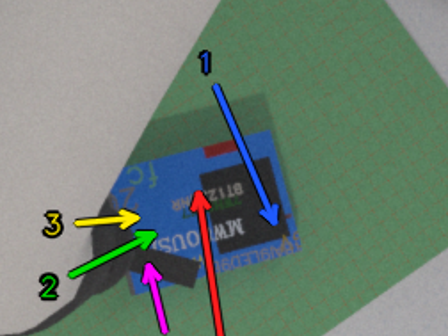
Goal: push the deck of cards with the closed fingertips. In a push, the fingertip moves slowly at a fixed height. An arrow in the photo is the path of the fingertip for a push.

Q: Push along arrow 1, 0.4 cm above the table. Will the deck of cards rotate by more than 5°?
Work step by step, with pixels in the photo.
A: The push goes from (215, 86) to (274, 222).
In the photo, it goes mostly down.
The center of mass is at (201, 211).
The push's line passes right of the center of mass.
Pushing down, right of the center of mass, turns it clockwise.
Answer: Yes.
